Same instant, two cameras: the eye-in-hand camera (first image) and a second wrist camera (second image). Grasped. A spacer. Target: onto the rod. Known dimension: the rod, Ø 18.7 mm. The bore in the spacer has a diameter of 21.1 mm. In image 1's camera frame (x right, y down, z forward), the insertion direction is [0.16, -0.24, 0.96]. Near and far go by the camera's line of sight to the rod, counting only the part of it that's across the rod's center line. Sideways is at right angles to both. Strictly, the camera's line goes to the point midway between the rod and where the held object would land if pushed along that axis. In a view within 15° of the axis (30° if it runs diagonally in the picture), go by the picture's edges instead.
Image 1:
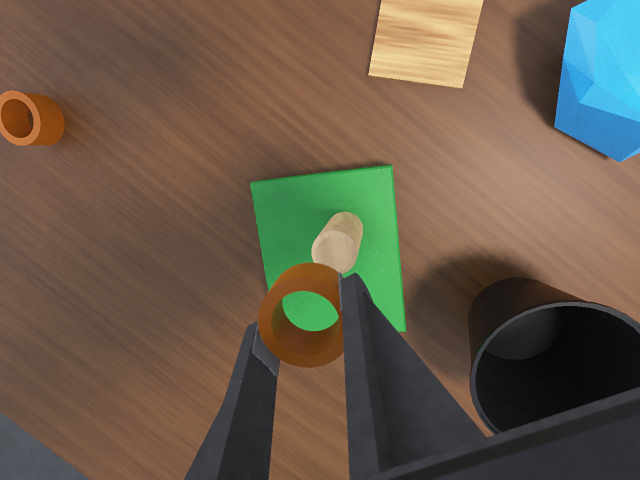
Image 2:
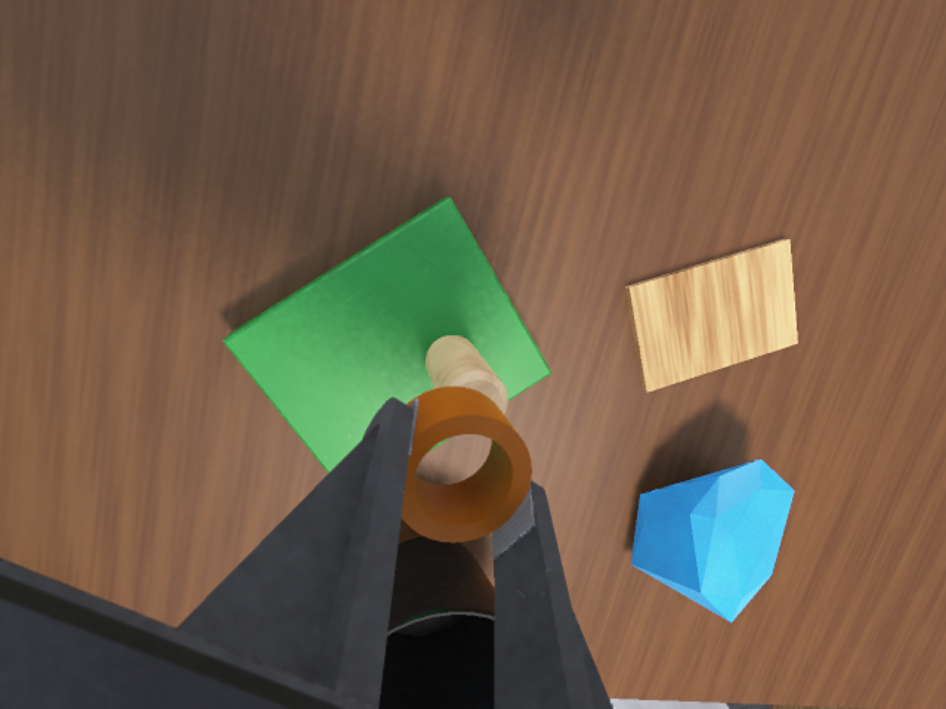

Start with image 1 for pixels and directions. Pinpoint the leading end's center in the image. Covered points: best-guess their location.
[312, 303]
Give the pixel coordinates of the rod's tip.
[333, 254]
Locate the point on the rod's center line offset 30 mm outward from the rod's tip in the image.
[321, 280]
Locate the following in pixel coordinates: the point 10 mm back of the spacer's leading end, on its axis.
[308, 314]
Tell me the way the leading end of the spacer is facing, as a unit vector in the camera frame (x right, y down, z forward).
[0.11, -0.22, 0.97]
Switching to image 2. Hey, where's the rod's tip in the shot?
[477, 405]
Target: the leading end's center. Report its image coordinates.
[448, 444]
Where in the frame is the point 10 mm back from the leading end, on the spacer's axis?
[457, 465]
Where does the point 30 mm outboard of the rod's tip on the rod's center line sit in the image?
[503, 450]
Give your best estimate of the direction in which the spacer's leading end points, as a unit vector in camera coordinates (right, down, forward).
[-0.24, -0.29, 0.93]
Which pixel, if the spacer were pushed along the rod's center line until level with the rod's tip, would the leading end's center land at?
[435, 409]
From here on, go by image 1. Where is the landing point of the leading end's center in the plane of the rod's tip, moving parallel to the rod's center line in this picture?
[322, 279]
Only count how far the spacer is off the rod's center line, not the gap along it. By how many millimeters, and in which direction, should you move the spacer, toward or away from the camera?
11.7 mm toward the camera
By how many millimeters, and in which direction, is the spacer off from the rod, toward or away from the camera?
11.7 mm away from the camera
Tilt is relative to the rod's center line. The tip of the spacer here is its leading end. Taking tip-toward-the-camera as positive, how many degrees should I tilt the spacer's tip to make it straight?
3 degrees
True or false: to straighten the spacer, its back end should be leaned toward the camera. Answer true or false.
false
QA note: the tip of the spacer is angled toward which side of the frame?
Left
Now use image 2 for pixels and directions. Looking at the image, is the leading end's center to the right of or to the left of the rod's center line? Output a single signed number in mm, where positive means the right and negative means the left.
-10.9
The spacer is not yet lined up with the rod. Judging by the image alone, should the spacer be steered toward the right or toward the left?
Toward the right
